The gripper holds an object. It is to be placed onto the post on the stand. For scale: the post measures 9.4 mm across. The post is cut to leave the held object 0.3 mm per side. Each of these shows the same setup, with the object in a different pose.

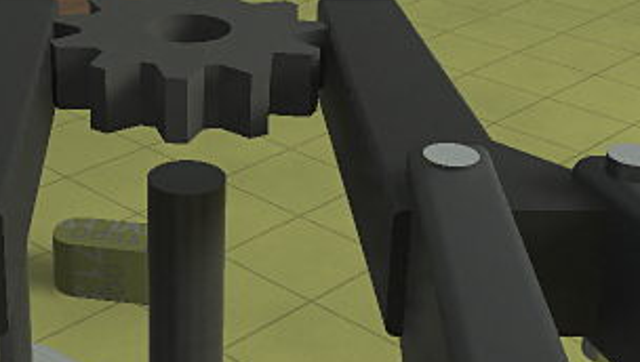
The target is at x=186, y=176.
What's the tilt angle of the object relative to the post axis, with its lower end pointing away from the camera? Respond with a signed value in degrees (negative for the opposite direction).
0
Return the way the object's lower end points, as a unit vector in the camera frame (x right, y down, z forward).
[0.00, 0.94, 0.35]

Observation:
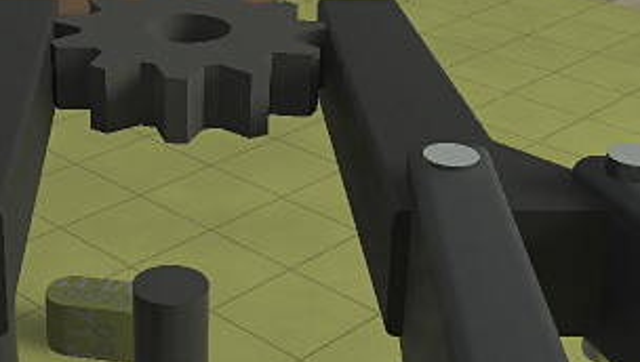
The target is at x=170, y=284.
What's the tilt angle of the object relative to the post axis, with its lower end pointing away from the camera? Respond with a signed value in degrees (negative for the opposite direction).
0
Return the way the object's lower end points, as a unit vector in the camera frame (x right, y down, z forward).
[0.00, 0.94, 0.35]

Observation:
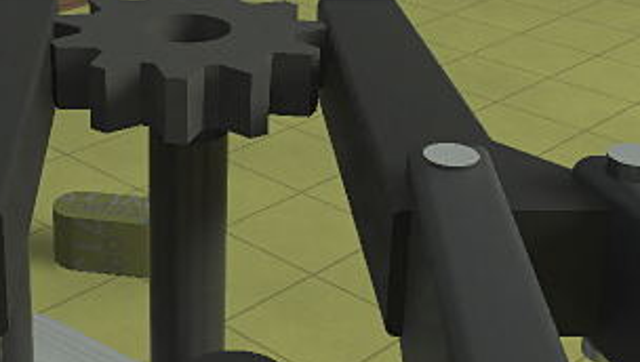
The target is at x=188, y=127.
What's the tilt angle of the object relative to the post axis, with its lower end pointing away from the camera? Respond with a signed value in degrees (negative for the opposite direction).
0
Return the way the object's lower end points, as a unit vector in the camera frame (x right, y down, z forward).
[0.00, 0.94, 0.35]

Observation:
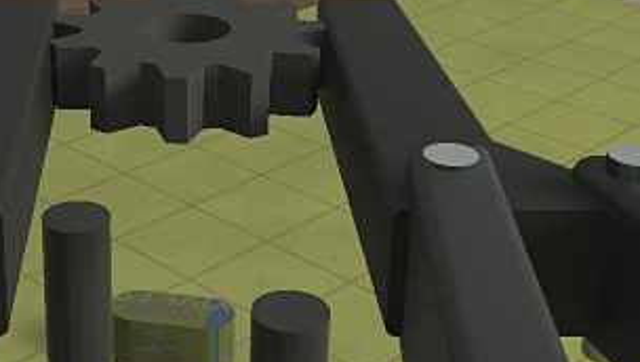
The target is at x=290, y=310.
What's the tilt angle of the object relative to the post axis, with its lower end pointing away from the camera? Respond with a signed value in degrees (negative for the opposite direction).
0
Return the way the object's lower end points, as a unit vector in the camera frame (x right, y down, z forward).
[0.00, 0.94, 0.35]

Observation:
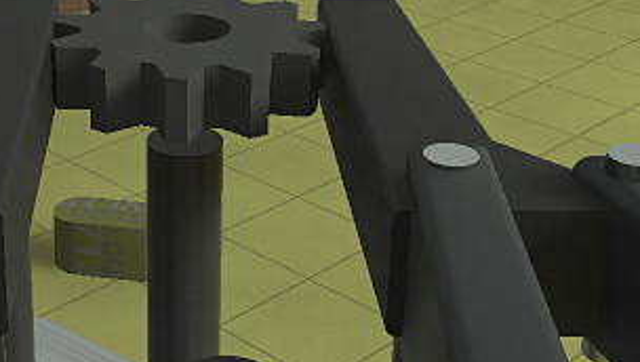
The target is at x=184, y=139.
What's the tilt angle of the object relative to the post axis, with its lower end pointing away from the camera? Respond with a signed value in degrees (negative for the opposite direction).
0
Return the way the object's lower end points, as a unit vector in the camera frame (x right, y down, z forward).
[0.00, 0.94, 0.35]

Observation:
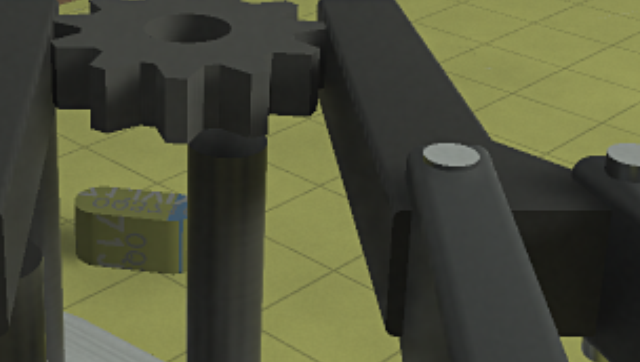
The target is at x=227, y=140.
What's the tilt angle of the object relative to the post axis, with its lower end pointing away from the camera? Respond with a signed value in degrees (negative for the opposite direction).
-1
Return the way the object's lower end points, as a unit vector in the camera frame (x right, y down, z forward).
[0.00, 0.94, 0.35]

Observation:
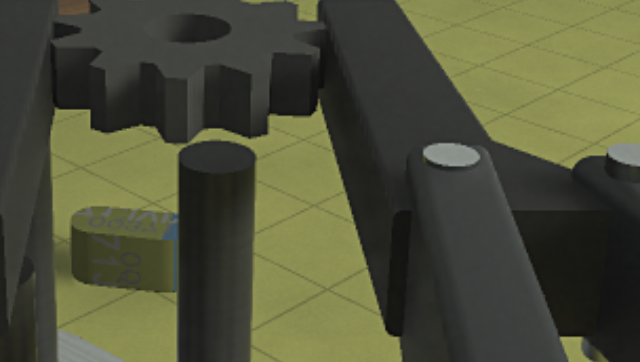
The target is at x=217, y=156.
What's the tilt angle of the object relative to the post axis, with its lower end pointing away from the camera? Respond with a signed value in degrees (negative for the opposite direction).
0
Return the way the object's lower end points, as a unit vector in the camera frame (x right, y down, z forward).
[0.00, 0.94, 0.35]

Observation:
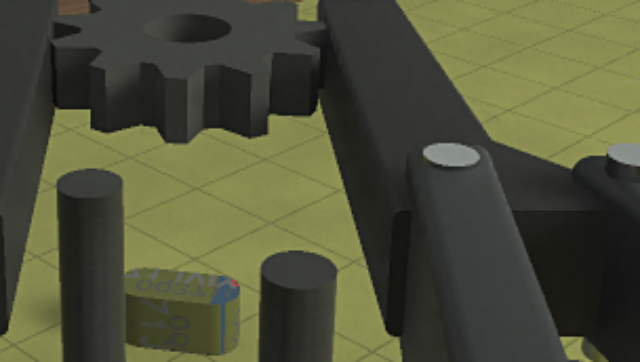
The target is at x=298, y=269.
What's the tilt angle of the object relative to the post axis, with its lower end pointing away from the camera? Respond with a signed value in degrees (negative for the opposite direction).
0
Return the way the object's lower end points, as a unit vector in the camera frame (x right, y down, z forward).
[0.00, 0.94, 0.35]
